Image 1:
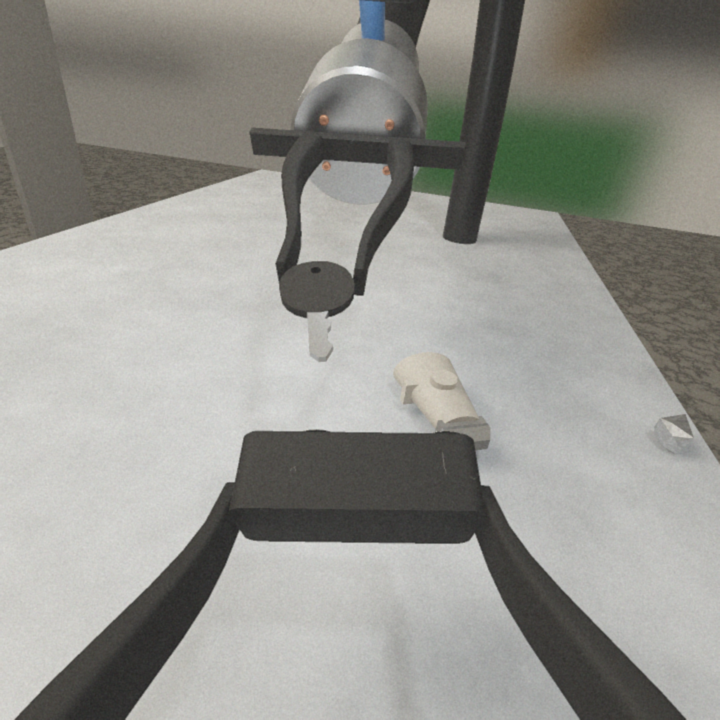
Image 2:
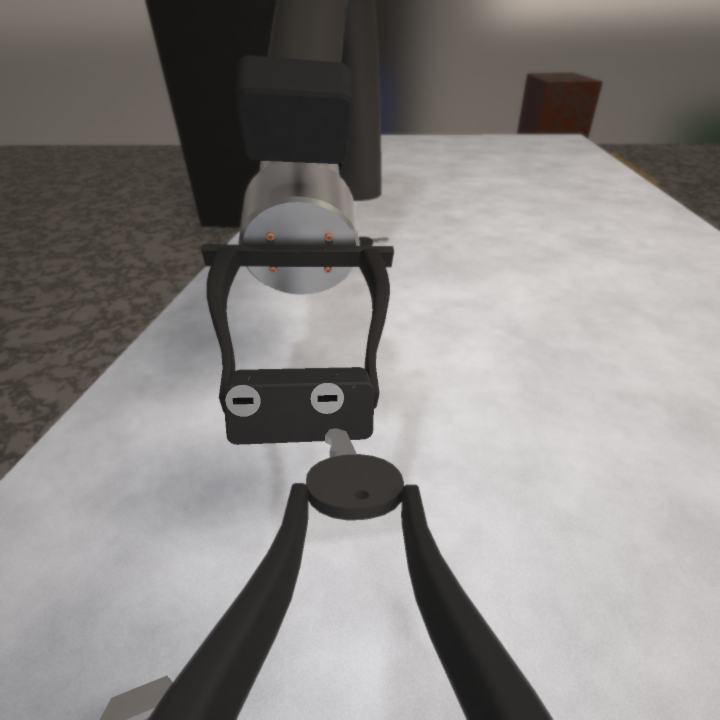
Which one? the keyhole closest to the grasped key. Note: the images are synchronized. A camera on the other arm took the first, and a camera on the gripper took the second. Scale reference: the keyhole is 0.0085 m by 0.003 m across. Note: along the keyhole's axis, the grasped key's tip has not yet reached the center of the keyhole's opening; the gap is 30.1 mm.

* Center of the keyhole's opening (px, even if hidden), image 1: (318, 441)
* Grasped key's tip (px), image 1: (322, 359)
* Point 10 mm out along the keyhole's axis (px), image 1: (320, 411)
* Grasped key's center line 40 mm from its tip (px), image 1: (316, 277)
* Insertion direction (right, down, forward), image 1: [-0.01, 0.78, -0.62]
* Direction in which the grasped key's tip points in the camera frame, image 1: [0.11, 0.78, -0.62]
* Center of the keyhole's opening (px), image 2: (327, 398)
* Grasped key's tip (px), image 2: (333, 432)
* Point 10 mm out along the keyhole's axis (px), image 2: (328, 407)
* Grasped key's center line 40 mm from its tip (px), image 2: (359, 496)
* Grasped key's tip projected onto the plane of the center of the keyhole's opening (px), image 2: (329, 400)
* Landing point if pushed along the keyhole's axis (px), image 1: (315, 443)

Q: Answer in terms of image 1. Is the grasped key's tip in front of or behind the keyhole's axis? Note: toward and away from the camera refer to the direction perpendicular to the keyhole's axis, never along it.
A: Behind

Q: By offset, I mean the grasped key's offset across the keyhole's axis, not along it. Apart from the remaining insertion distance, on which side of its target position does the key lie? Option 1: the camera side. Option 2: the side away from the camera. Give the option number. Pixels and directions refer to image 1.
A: 2

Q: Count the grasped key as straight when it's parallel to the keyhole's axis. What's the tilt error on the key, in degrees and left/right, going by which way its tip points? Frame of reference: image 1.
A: 6.8° right

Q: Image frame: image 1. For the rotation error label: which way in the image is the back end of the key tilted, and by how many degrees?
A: Left, 6.8°

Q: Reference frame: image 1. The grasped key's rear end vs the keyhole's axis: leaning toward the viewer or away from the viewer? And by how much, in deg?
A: Away, 0.8 degrees

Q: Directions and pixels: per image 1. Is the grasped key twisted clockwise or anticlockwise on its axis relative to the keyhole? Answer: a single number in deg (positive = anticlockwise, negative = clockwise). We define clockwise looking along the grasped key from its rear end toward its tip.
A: 0.0

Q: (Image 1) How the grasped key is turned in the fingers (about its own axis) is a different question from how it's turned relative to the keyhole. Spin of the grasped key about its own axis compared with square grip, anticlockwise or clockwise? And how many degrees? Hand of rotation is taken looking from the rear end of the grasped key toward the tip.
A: 0.0 degrees
